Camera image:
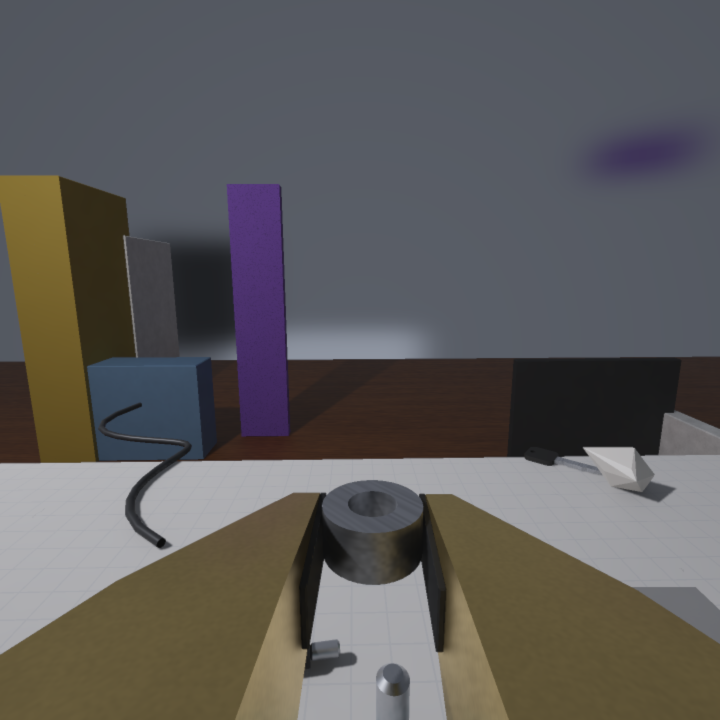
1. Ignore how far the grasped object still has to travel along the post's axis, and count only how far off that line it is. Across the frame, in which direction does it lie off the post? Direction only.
left

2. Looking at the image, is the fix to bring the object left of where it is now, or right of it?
The fix is to bring it right.

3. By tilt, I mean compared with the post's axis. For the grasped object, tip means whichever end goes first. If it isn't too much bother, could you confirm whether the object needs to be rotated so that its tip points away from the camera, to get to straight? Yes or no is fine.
Yes
